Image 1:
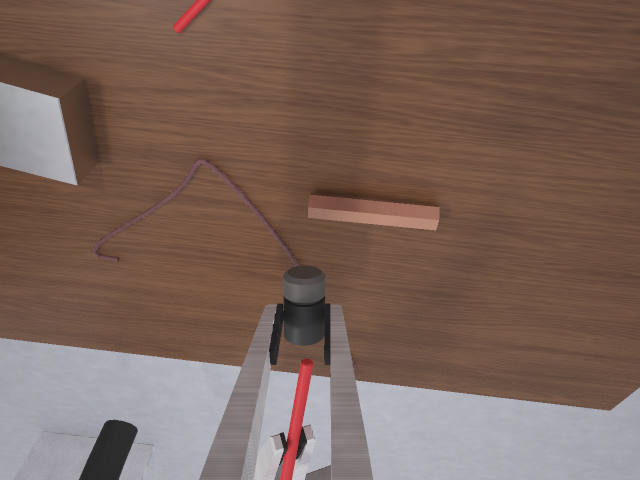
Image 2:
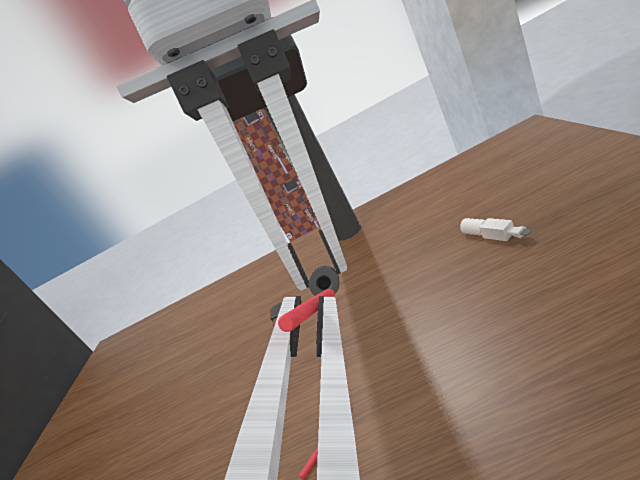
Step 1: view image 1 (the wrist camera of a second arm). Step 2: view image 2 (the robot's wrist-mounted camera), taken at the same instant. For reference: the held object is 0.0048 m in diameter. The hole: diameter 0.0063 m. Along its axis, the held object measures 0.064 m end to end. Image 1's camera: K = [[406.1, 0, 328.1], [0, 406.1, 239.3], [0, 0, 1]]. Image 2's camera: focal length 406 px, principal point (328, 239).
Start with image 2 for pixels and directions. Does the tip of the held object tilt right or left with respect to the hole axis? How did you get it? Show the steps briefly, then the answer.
Tip at (329, 294)
50 mm back along its center line: (299, 314)
If it were straight, that would be at (327, 316)
The difference has a component of 28.1 px left
At about 3.34 px/mm, that's 28.1 / 3.34 = 8.4 mm
Its tail end leans asin(8.4 / 50) = 10° that way, so its tip points right
Final answer: right

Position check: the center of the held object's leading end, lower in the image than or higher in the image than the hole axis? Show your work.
Tip at (329, 294), hole at (323, 283)
Gap along the axis ≈ 13.8 mm
Pushed straight in, it lands at (329, 290)
Its miss has a component of 7.4 px down in the image
Scale that way ≈ 2.2 px/mm
Offset = 7.4 / 2.2 = 3.4 mm
Final answer: lower

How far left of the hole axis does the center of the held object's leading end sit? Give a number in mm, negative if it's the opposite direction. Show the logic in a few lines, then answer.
Tip at (329, 294), hole at (323, 283)
Gap along the axis ≈ 13.8 mm
Pushed straight in, it lands at (329, 290)
Its miss has a component of 5.8 px right
Scale that way ≈ 2.19 px/mm
Offset = 5.8 / 2.19 = 2.6 mm
Final answer: -2.6

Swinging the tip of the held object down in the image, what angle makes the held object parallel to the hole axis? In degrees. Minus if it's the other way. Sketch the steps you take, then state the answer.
Tip at (329, 294)
50 mm back along its center line: (299, 314)
If it were straight, that would be at (327, 316)
The difference has a component of 1.0 px up in the image
At about 3.34 px/mm, that's 1.0 / 3.34 = 0.3 mm
Its tail end leans asin(0.3 / 50) = 0° that way
Final answer: 0
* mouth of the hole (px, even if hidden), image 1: (304, 334)
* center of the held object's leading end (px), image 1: (307, 361)
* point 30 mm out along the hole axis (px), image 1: (303, 404)
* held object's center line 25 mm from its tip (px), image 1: (297, 418)
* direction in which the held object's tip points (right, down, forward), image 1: [0.17, -0.95, -0.25]
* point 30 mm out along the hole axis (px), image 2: (321, 291)
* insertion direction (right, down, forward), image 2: [0.01, 0.01, 1.00]
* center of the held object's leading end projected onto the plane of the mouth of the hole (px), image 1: (307, 328)
